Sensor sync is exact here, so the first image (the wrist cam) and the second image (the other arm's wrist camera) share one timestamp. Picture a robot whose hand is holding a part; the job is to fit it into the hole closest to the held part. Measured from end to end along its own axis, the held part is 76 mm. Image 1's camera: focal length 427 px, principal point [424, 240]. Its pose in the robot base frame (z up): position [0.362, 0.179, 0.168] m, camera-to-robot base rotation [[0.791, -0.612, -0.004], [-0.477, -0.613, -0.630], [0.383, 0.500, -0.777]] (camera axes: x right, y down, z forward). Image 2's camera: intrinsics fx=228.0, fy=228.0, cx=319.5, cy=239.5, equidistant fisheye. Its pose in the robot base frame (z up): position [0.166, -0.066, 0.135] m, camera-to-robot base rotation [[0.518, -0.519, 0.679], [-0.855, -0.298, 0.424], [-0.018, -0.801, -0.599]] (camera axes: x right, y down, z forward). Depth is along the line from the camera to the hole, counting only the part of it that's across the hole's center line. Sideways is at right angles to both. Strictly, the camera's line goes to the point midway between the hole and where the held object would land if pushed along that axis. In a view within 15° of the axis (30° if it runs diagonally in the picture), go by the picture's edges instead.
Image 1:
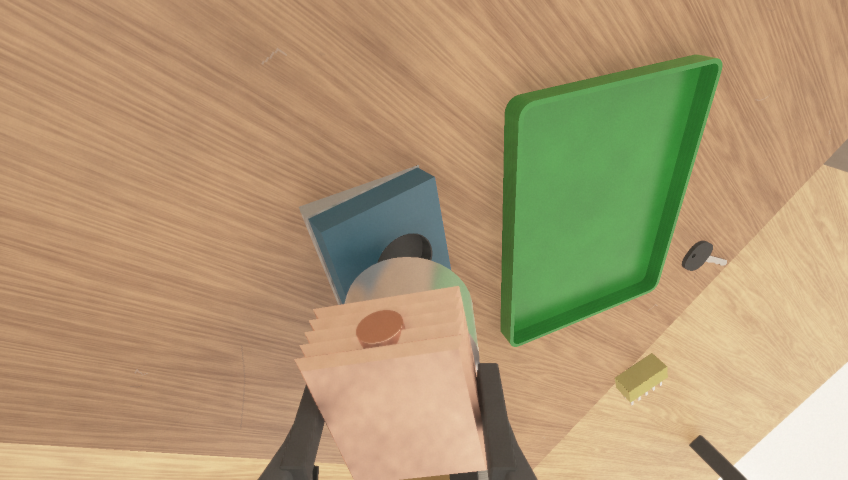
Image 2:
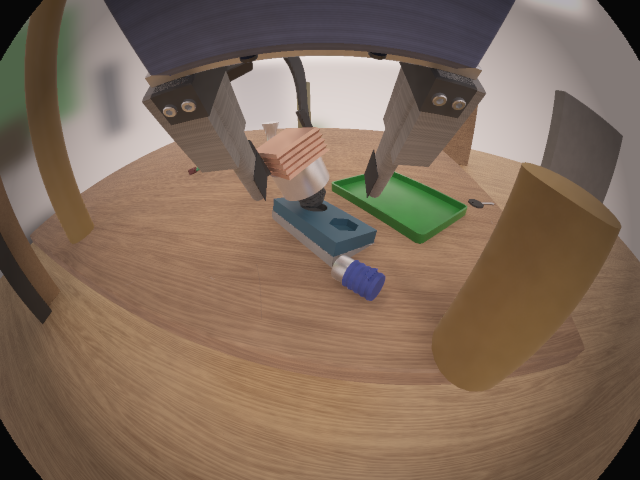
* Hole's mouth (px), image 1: [405, 263]
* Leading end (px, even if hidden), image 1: [411, 276]
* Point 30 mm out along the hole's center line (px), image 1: [443, 297]
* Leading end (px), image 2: [315, 201]
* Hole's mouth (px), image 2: [313, 206]
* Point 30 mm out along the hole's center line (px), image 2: [317, 179]
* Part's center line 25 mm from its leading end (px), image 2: [305, 183]
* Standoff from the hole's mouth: 6.4 mm
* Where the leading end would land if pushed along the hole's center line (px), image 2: [314, 207]
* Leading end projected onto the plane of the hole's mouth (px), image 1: [403, 270]
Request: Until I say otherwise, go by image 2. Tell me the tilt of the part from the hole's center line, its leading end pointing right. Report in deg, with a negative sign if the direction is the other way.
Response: 30
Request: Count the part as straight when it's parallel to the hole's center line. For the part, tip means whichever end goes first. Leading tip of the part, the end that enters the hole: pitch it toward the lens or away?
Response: Toward the lens
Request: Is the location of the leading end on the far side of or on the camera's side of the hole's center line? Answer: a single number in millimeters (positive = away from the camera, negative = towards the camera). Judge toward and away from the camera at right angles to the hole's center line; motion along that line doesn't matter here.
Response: -3.4
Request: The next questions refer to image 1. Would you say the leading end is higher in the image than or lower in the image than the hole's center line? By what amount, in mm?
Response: 2.7 mm lower
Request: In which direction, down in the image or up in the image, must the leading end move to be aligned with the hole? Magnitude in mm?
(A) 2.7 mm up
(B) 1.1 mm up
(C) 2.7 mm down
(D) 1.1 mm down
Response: A
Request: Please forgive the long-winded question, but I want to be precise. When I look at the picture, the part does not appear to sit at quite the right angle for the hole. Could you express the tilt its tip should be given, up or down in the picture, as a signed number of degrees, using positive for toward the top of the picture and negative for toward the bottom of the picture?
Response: -27°
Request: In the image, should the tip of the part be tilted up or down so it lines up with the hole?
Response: down
